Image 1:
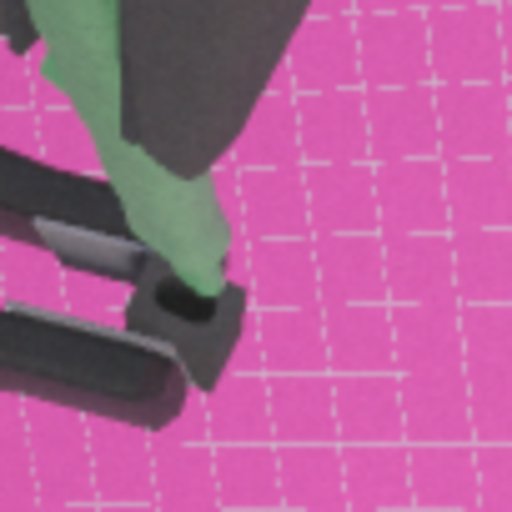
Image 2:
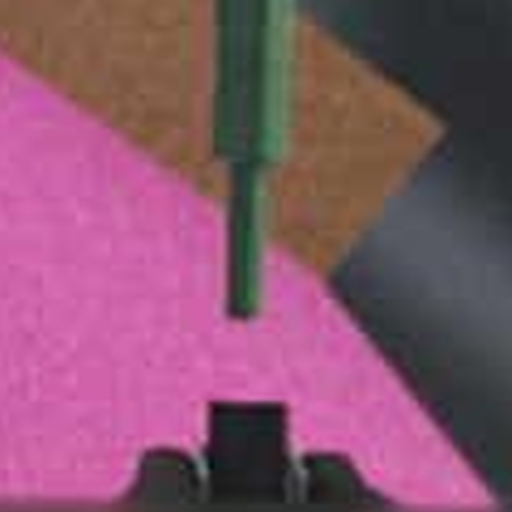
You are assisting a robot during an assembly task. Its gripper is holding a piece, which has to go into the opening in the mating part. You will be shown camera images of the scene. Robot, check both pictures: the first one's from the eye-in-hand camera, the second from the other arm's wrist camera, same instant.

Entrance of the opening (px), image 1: (185, 299)
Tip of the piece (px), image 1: (199, 273)
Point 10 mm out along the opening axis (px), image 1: (186, 277)
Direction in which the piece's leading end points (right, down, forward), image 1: [0.12, 0.21, 0.97]
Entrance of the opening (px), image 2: (250, 403)
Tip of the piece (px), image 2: (243, 320)
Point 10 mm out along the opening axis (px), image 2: (255, 305)
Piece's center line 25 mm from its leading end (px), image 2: (251, 70)
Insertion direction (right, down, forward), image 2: [-0.05, 1.00, -0.01]
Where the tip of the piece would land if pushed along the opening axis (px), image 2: (239, 403)
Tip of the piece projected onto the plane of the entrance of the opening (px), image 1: (198, 292)

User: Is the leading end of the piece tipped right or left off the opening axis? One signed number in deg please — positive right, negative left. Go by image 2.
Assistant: 1

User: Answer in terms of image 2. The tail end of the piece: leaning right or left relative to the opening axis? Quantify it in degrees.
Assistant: Left, 1 degree

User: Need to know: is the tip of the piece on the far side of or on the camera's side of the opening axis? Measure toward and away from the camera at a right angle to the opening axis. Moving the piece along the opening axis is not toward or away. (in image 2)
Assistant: Far side

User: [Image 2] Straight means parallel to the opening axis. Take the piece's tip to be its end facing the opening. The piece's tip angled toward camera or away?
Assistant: away

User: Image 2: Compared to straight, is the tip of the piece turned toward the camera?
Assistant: No

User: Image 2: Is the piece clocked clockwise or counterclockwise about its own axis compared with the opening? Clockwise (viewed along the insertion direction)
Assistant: Clockwise
